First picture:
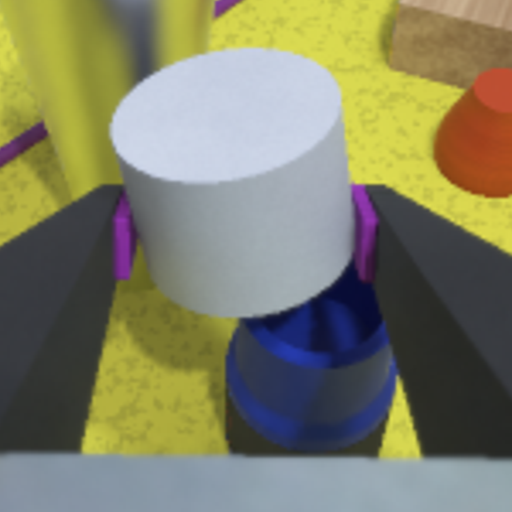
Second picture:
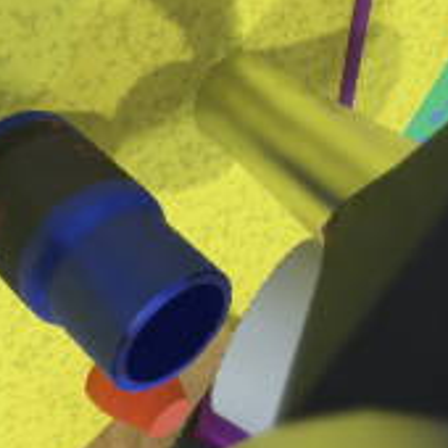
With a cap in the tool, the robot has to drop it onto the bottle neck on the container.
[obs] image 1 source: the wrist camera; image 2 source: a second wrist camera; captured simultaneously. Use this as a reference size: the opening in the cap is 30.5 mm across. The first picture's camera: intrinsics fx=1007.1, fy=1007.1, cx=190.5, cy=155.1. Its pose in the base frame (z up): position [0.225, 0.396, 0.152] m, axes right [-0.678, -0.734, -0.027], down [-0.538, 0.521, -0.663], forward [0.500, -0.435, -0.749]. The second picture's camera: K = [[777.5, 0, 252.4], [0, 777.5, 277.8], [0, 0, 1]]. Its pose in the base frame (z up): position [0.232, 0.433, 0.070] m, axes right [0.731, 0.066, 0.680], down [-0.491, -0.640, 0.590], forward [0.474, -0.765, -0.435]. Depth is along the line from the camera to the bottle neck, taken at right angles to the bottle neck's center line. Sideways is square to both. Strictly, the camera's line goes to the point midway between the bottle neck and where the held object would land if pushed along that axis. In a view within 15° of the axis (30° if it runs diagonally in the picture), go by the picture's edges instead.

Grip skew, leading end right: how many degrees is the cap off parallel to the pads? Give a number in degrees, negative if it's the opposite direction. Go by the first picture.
9
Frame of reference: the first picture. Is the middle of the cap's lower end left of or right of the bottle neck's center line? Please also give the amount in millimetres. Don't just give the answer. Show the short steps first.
Leading end at (249, 241), bottle neck at (319, 294)
Gap along the axis ≈ 13.1 mm
Pushed straight on, it lands at (248, 286)
Its miss has a component of 71.8 px left
Scale that way ≈ 5.77 px/mm
Offset = 71.8 / 5.77 = 12.4 mm
Final answer: Left, 12.4 mm
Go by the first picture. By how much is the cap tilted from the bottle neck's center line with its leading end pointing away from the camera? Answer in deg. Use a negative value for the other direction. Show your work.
Leading end at (249, 241)
20 mm back along its center line: (231, 145)
If it were straight, that would be at (251, 162)
The difference has a component of 18.5 px away from the camera
At about 4.93 px/mm, that's 18.5 / 4.93 = 3.8 mm
Its back end leans asin(3.8 / 20) = 11° that way, so its leading end points toward the camera
Final answer: -11
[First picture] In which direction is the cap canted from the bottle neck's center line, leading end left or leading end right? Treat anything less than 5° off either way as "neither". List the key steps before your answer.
Leading end at (249, 241)
20 mm back along its center line: (231, 145)
If it were straight, that would be at (251, 162)
The difference has a component of 23.0 px left
At about 6.57 px/mm, that's 23.0 / 6.57 = 3.5 mm
Its back end leans asin(3.5 / 20) = 10° that way, so its leading end points right
Final answer: Right
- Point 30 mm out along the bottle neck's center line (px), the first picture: (333, 183)
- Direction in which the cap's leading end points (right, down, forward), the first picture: [0.18, 0.79, 0.58]
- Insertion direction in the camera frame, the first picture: [0.03, 0.66, 0.75]
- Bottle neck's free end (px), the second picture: (176, 334)
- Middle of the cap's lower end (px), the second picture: (266, 325)
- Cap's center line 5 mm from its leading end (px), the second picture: (291, 339)
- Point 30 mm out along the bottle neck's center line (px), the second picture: (291, 446)
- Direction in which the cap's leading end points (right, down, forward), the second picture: [-0.84, -0.47, 0.28]
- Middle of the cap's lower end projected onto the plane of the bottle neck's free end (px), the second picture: (217, 281)
